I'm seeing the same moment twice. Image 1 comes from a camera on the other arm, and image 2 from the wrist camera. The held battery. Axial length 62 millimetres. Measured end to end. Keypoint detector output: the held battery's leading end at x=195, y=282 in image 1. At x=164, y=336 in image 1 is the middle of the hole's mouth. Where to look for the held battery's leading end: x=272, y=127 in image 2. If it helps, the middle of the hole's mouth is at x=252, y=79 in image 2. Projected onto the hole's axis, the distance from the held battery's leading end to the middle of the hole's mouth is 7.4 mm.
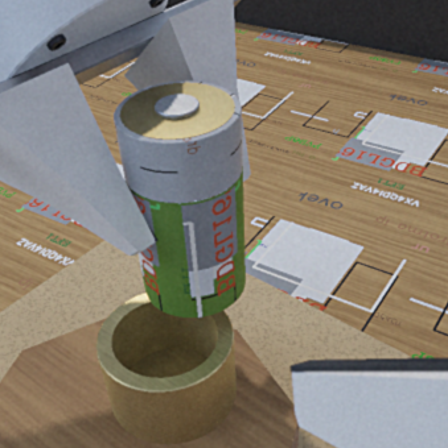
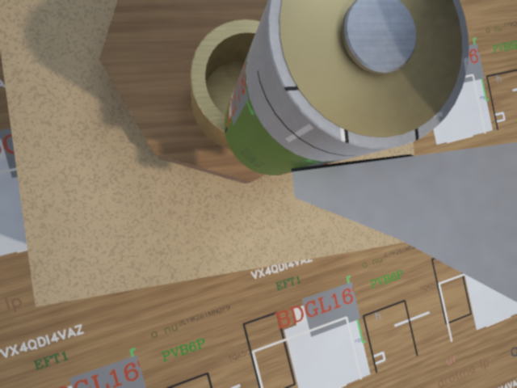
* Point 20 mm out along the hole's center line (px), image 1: x=157, y=290
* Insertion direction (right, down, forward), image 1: [0.05, 0.70, 0.71]
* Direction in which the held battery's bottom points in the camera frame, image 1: [0.05, 0.70, 0.71]
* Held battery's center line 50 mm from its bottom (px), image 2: x=341, y=66
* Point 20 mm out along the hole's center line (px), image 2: x=265, y=55
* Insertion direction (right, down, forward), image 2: [-0.21, 0.00, 0.98]
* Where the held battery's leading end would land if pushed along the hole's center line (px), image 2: x=267, y=131
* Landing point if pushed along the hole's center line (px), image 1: x=196, y=298
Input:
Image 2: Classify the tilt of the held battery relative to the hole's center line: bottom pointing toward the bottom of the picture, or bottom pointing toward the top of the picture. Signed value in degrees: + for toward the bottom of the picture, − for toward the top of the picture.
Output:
0
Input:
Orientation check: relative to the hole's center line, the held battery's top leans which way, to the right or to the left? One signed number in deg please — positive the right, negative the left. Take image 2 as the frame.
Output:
0
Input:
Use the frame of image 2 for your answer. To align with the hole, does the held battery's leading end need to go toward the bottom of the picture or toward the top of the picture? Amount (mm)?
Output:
Up, 19 mm
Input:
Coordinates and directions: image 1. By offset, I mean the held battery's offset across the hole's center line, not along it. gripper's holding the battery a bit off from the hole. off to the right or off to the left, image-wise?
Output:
to the right
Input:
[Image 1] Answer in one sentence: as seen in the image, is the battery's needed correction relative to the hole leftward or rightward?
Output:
Its needed correction is leftward.
